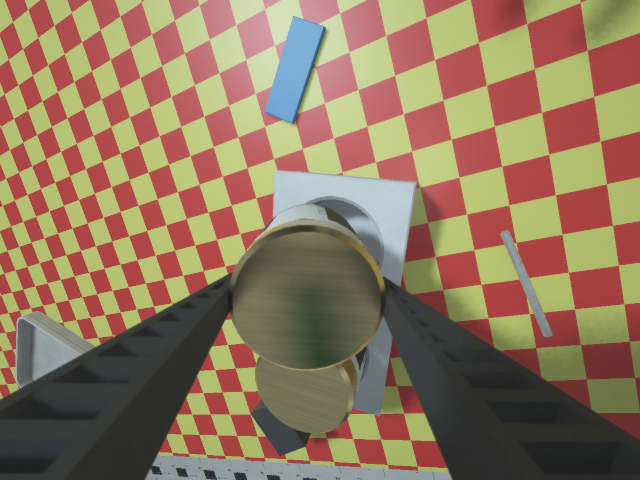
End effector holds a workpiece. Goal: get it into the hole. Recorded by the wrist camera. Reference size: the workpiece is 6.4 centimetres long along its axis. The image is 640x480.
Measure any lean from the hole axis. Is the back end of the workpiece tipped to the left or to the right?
right
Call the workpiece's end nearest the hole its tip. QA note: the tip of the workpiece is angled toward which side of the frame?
Left
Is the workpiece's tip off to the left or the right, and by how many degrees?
The left, 19°
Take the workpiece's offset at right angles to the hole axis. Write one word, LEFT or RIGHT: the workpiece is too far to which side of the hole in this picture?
LEFT
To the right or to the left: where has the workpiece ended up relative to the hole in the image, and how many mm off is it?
To the left, 10 mm
